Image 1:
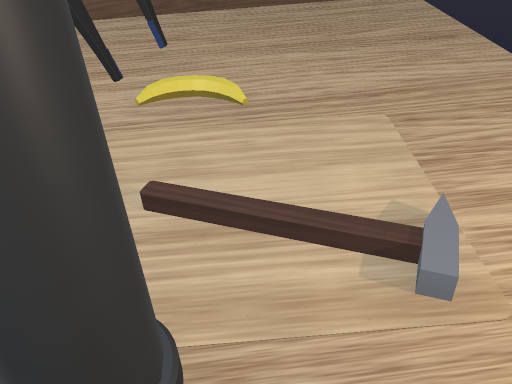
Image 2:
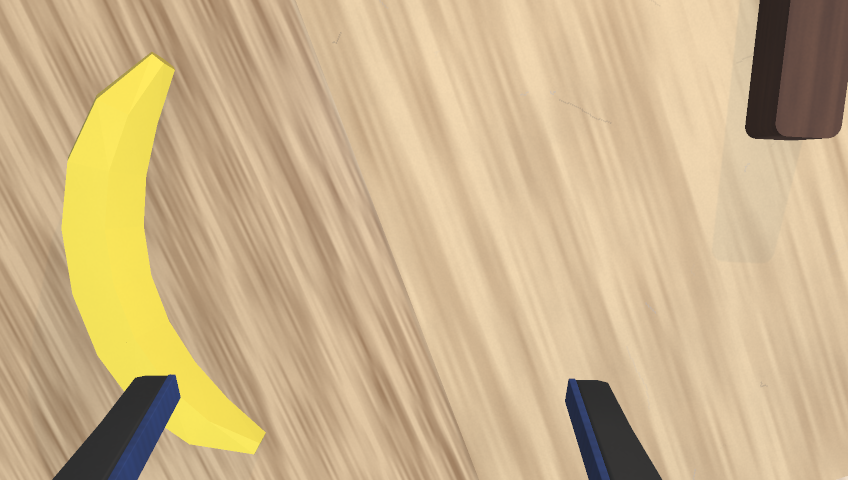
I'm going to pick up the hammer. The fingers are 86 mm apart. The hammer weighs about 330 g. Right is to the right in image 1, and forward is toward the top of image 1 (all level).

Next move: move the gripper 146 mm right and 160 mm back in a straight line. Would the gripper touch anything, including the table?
No.
